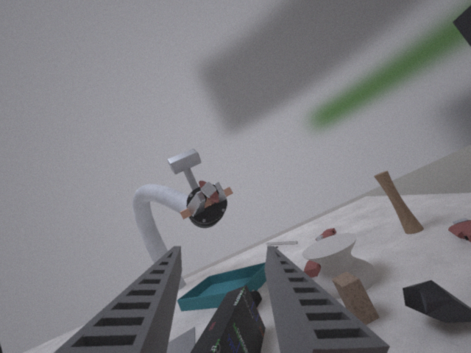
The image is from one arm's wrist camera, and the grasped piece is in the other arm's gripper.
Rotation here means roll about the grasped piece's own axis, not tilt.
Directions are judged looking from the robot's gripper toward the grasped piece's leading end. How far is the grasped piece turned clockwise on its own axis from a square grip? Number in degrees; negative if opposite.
17
